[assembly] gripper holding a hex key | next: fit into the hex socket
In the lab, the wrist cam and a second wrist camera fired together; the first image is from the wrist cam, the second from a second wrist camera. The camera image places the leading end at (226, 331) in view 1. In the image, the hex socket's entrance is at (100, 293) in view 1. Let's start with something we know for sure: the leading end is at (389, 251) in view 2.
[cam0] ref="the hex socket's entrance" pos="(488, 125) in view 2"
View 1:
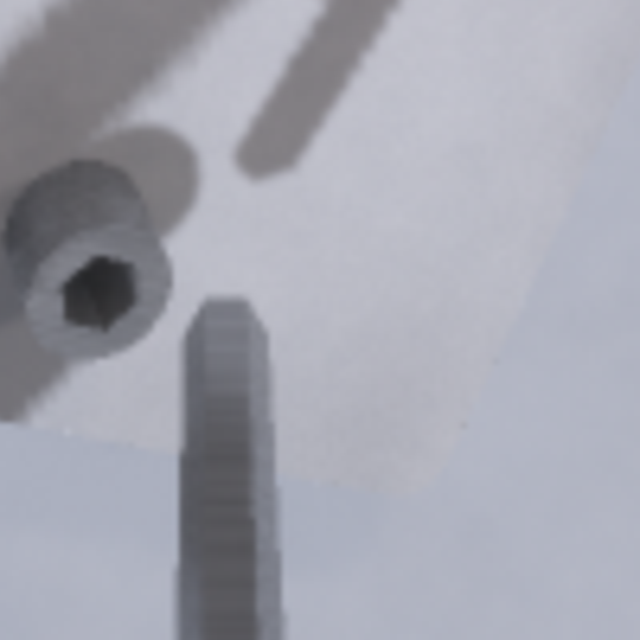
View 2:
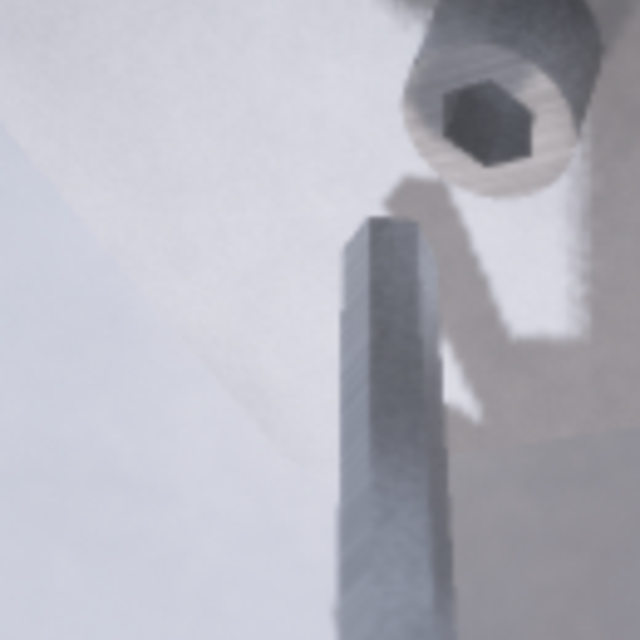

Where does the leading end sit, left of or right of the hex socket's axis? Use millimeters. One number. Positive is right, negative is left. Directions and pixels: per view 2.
-3.9
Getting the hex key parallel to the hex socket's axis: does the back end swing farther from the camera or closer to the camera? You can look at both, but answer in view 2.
farther
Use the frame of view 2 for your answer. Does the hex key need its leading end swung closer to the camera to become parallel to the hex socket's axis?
yes
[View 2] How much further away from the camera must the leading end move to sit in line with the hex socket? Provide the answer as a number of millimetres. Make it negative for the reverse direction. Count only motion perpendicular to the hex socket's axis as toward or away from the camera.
-9.4
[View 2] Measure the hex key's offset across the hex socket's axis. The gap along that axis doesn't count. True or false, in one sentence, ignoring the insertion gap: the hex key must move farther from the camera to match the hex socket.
False, it must not move farther from the camera.
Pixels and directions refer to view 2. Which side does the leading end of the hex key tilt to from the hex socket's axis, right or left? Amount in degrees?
13 degrees left
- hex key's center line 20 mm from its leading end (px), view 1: (228, 473)
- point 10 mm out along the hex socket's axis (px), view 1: (128, 365)
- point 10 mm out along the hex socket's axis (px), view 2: (457, 210)
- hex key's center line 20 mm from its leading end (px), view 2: (392, 407)
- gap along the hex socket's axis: 7.8 mm
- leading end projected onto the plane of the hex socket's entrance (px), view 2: (413, 188)
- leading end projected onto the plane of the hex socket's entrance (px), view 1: (201, 277)
